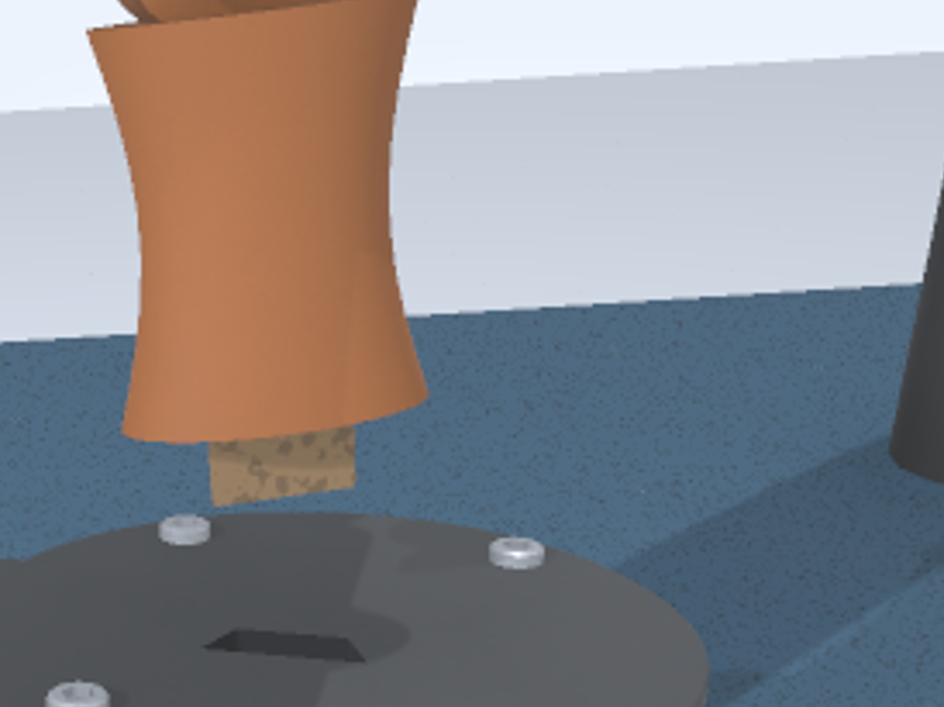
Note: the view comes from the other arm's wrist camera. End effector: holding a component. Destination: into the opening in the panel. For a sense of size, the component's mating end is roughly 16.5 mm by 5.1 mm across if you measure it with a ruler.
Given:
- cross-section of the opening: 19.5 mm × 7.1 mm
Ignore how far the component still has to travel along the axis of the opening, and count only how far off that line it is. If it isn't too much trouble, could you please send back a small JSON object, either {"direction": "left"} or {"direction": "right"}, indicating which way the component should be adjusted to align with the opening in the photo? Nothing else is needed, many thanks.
{"direction": "right"}

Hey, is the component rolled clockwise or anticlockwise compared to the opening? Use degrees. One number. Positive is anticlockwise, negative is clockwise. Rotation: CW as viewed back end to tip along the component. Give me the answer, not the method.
23

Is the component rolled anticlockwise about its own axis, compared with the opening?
yes

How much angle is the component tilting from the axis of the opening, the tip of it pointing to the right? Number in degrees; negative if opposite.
5

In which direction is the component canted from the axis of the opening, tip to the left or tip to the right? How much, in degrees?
5° right

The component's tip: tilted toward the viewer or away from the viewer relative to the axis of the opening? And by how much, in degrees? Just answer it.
2° toward

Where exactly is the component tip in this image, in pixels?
(278,491)

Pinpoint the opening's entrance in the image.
(287,644)

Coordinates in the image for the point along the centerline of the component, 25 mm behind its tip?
(266,268)

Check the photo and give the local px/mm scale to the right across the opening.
8.6

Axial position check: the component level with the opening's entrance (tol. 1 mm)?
no

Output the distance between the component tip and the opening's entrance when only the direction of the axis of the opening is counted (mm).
19

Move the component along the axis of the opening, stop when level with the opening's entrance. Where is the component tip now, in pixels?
(272,643)

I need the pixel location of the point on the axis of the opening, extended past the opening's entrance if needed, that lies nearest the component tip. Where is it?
(294,492)
